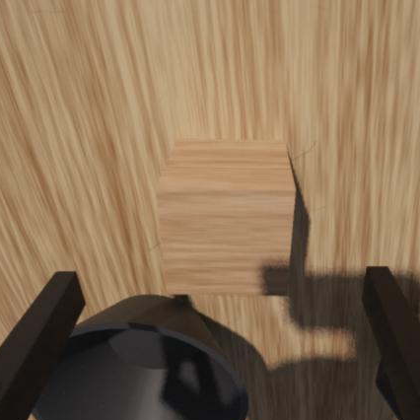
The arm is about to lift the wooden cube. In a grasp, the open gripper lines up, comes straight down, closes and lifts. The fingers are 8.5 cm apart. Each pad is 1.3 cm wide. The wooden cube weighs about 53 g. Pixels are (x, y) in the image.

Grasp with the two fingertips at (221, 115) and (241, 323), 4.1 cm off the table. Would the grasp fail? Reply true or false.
false
